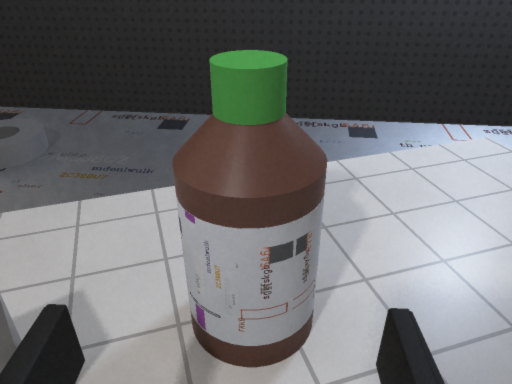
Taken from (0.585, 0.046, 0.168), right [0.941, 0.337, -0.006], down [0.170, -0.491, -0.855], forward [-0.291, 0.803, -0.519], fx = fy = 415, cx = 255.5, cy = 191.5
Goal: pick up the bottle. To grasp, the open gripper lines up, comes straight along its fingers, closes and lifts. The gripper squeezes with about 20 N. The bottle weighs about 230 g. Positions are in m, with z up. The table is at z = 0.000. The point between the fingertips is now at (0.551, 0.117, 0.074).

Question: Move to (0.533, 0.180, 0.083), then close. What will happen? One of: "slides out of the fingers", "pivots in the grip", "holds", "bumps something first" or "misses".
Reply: holds

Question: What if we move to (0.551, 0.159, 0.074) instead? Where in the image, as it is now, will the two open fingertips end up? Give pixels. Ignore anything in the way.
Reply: (156, 244) and (392, 246)
